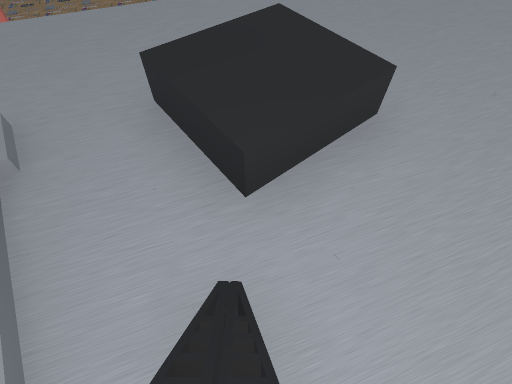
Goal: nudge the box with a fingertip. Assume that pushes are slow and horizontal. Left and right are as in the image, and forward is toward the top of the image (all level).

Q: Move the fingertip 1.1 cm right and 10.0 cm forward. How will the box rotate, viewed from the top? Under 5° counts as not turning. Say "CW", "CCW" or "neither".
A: neither

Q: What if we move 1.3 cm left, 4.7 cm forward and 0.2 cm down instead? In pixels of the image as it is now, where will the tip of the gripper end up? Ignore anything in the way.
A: (209, 206)
